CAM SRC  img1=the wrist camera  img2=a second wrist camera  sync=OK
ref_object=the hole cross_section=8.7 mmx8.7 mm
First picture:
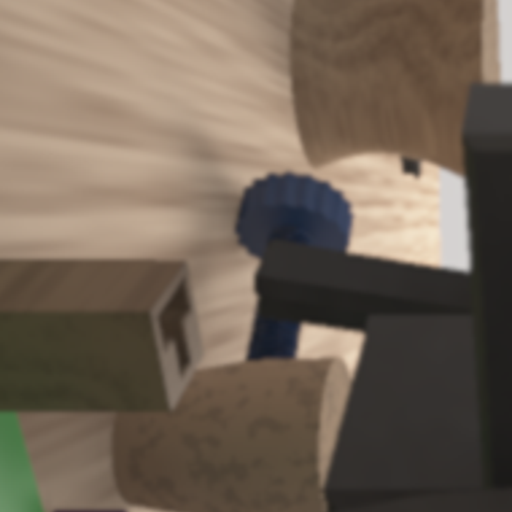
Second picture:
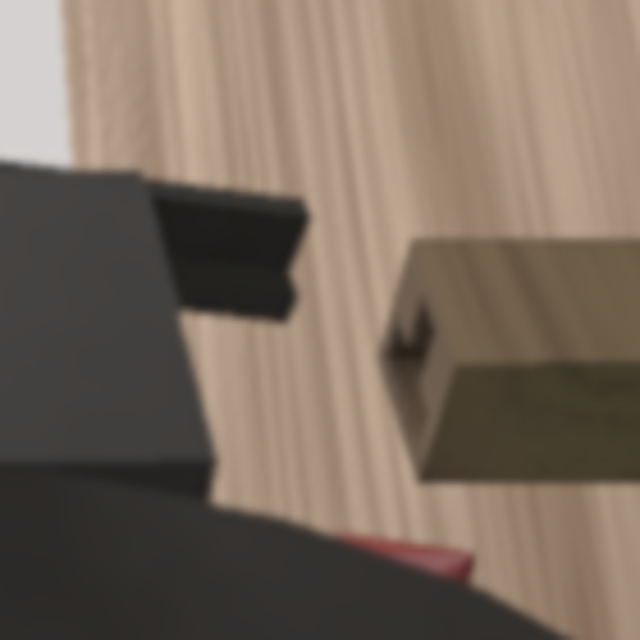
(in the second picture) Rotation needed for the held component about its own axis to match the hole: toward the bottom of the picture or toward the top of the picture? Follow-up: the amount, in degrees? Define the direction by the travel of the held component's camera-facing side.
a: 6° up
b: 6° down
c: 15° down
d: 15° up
b
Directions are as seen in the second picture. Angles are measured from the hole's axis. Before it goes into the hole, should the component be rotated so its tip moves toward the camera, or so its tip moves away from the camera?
It should be rotated so its tip moves toward the camera.
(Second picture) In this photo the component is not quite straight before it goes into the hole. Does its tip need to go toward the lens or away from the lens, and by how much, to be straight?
Toward the lens, 7°
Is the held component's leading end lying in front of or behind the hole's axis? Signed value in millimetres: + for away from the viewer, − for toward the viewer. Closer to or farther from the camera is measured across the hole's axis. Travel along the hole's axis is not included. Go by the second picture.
8.0
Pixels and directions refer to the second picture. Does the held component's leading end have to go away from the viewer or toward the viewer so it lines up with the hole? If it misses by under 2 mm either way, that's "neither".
toward
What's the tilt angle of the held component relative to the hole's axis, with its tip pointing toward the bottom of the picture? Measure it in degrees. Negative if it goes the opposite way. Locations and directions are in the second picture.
7
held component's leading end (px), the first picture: [260, 284]
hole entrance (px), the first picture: [179, 334]
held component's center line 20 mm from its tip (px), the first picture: [438, 312]
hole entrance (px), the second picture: [413, 360]
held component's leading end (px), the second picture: [295, 250]
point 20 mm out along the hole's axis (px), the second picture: [115, 360]
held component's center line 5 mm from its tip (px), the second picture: [228, 242]
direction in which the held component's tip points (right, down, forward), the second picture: [0.98, 0.12, 0.15]
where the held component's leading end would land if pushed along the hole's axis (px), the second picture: [375, 250]
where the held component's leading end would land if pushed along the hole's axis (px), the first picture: [209, 284]
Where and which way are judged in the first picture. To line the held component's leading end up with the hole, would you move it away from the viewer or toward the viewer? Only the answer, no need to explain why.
toward
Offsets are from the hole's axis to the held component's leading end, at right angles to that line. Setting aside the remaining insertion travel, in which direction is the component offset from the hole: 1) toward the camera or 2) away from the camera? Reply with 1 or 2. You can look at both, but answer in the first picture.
2
